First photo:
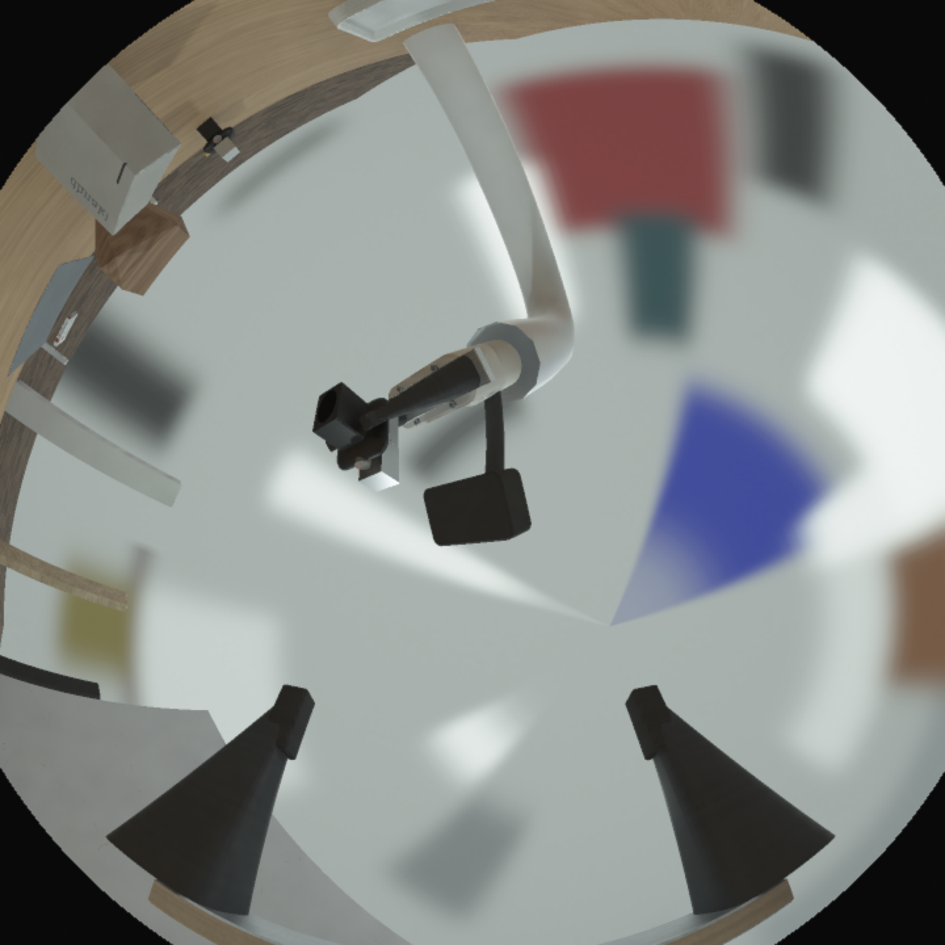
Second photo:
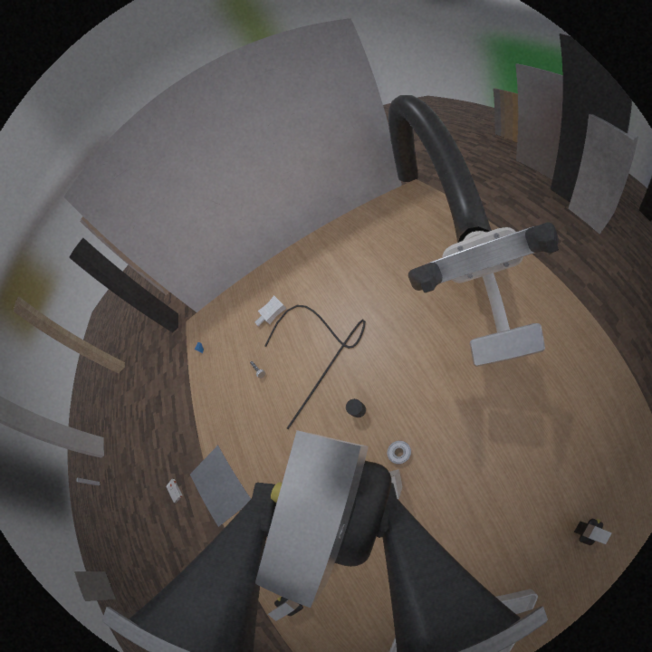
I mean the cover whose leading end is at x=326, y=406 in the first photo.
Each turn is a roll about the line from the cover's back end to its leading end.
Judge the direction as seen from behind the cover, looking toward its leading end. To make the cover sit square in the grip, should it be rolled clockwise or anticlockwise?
anticlockwise
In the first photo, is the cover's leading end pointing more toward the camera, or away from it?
toward
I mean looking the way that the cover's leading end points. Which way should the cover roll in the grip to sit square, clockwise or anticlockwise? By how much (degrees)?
14.7° anticlockwise
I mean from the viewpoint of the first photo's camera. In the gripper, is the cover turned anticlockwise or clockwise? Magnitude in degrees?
14.7° anticlockwise
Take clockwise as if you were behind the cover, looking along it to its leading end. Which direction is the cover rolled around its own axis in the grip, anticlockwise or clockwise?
clockwise
